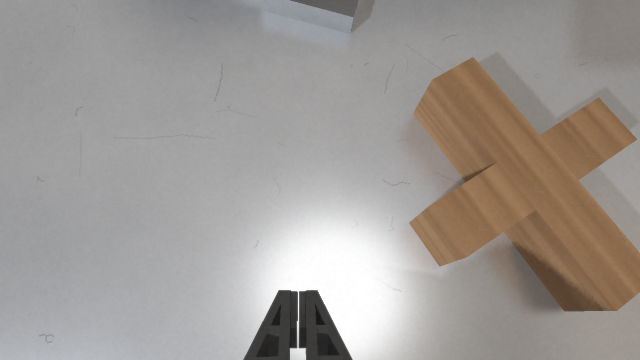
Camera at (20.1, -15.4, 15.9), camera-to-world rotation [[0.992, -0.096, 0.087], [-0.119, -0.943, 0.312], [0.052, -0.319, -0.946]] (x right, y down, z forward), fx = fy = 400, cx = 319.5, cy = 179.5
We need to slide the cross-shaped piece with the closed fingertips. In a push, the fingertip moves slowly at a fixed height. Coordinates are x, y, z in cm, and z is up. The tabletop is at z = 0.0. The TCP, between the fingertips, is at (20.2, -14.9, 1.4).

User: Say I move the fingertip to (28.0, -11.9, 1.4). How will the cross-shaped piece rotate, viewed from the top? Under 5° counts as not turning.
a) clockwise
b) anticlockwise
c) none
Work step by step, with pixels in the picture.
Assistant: The push goes from (298, 301) to (491, 194).
In the picture, it goes mostly right.
The center of mass is at (518, 182).
The push's line passes through the center of mass.
Pushing right, through the center of mass, slides it with almost no turn.
Answer: c

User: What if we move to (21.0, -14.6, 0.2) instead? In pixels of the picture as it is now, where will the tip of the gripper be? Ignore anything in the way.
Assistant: (318, 289)

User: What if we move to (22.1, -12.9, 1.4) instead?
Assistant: (344, 236)

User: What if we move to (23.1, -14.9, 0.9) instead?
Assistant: (378, 291)

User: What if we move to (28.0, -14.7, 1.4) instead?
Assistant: (512, 266)
